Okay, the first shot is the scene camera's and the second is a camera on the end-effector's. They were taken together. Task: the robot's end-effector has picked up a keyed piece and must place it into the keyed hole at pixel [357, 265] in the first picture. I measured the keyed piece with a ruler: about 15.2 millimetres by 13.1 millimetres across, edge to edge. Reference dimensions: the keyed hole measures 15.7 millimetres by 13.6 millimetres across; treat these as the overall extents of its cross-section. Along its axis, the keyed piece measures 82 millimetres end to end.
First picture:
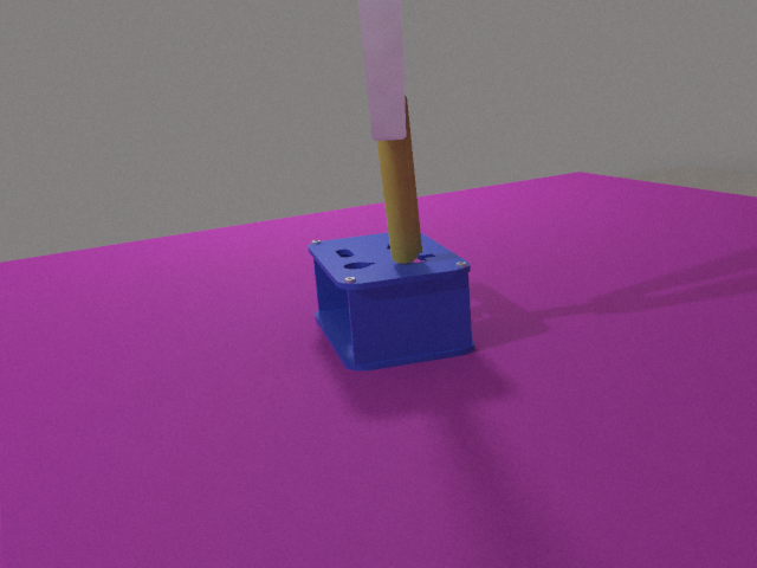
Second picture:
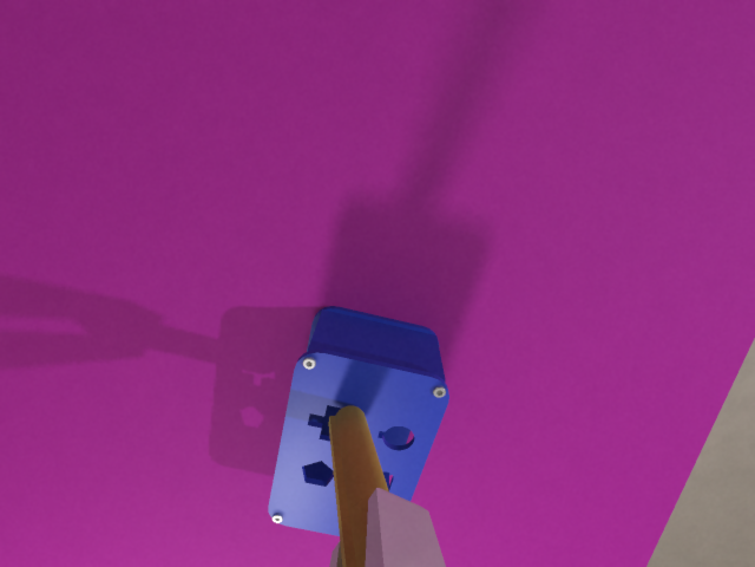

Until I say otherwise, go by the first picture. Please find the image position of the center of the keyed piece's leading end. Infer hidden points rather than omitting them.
(404, 256)
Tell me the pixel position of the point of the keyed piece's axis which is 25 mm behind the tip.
(399, 212)
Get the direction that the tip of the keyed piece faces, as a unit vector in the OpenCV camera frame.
[0.11, 0.81, 0.58]
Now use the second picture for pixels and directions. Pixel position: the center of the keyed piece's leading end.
(349, 420)
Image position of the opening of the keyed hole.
(398, 438)
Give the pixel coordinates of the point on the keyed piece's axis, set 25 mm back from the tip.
(356, 451)
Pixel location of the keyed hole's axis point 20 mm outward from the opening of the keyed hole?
(399, 477)
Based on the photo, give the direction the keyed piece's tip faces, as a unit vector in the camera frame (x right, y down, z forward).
[-0.16, -0.10, 0.98]
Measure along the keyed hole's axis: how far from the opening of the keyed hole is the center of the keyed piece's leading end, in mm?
3.0 mm
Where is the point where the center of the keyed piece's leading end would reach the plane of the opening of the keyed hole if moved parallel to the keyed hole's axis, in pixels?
(350, 415)
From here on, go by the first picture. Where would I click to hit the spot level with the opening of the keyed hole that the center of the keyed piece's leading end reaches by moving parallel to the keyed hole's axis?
(405, 262)
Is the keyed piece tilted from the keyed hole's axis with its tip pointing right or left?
right
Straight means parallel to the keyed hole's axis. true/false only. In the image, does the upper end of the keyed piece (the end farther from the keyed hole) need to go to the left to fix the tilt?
false
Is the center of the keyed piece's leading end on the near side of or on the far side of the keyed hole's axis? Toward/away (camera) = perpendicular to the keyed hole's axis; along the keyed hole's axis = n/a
near side
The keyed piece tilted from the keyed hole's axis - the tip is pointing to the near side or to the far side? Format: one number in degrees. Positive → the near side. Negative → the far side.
-20.4
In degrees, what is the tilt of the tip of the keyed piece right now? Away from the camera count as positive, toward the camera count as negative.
+20.4°
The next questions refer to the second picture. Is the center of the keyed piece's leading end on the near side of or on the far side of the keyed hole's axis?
near side
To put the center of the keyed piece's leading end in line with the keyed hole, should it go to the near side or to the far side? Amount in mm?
10.8 mm to the far side
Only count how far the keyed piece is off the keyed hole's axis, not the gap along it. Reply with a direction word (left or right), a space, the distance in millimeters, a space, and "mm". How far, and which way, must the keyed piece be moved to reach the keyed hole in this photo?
right 21.0 mm
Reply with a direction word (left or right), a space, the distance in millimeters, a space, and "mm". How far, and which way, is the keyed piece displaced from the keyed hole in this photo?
left 21.0 mm
